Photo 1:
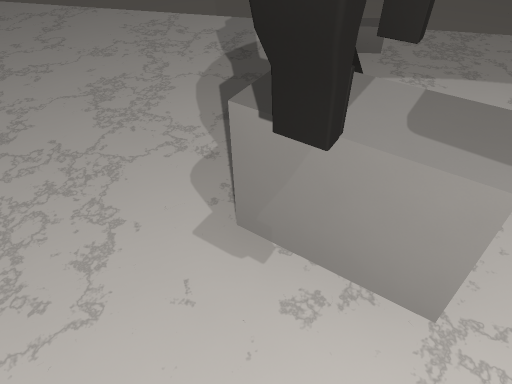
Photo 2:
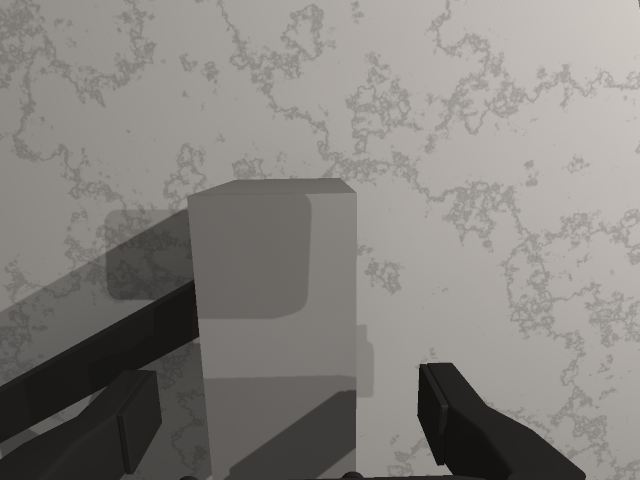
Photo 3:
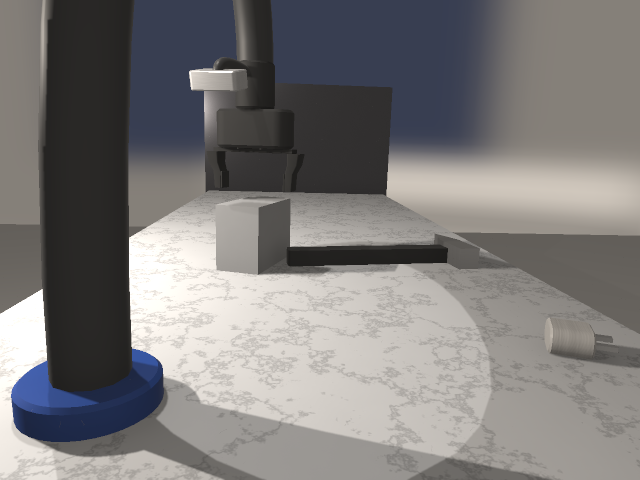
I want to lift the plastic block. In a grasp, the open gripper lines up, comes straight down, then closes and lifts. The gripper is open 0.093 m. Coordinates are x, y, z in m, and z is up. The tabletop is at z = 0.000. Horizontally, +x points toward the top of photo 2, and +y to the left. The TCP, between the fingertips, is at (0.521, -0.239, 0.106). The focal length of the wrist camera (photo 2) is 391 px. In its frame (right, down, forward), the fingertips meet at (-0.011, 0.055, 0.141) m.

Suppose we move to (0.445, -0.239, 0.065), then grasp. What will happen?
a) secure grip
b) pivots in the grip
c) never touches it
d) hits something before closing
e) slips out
c

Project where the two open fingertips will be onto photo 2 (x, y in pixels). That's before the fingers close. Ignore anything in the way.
(203, 479) and (386, 474)

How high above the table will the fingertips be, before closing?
0.065 m
